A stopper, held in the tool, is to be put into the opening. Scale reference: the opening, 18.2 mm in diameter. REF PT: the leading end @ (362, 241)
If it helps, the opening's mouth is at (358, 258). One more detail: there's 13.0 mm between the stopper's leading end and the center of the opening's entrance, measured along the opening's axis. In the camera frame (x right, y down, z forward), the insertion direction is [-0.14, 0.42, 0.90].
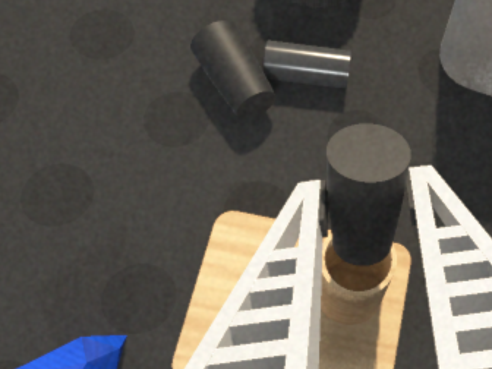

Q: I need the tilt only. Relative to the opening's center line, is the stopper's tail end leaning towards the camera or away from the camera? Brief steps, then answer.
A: If it were straight, the stopper would be seen about 20° from end-on
It's seen about 39° from end-on
Its tail end leans 39 - 20 = 19° away from the camera, so its leading end points towards the camera
Answer: Away
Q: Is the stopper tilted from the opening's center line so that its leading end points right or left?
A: Right
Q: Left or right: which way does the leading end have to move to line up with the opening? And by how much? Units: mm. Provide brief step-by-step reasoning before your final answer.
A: Leading end at (362, 241), opening at (358, 258)
Gap along the axis ≈ 13.0 mm
Pushed straight in, it lands at (358, 257)
Its miss has a component of 0.3 px left
Scale that way ≈ 3.71 px/mm
Offset = 0.3 / 3.71 = 0.1 mm
Answer: 0.1 mm right
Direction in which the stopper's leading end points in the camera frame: [-0.09, 0.70, 0.71]
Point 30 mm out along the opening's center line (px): (368, 218)
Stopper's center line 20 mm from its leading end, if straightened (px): (369, 212)
